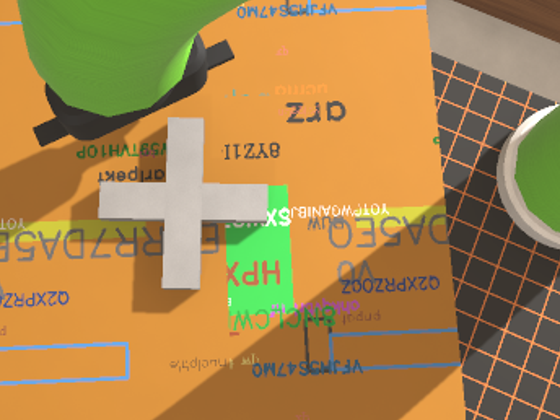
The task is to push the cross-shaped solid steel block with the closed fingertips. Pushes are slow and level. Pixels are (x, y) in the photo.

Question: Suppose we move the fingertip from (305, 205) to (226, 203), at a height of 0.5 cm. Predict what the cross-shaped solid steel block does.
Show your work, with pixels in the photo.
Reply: In the photo, it goes mostly left.
The center of mass is at (183, 202).
The push's line passes through the center of mass.
Pushing left, through the center of mass, slides it with almost no turn.
Answer: It slides along with almost no turn.
